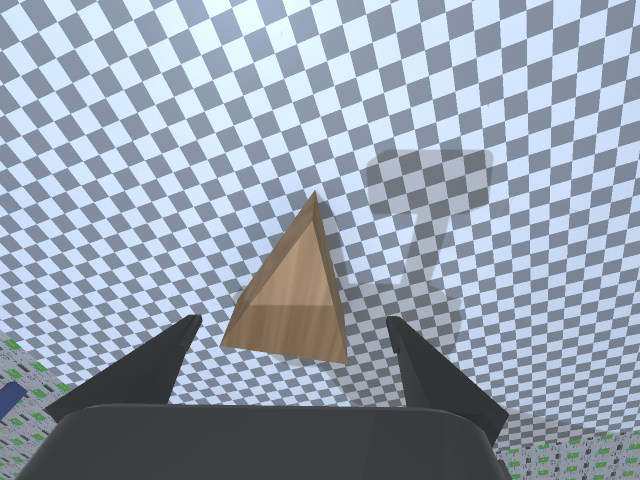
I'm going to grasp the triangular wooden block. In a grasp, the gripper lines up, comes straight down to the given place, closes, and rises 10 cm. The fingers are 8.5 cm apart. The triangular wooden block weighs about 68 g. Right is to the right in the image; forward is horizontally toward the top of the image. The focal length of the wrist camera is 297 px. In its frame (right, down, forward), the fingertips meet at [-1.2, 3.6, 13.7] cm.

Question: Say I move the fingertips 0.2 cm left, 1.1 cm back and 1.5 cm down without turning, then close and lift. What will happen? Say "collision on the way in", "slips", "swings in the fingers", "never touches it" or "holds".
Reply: holds

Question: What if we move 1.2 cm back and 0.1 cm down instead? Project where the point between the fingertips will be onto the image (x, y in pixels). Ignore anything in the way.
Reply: [295, 336]

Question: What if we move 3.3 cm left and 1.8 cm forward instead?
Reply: [215, 285]

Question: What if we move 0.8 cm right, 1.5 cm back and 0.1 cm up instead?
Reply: [311, 343]

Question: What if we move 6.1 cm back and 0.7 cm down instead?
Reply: [299, 387]

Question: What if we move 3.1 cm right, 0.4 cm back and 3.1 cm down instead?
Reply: [354, 284]

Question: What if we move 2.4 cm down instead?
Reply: [297, 285]
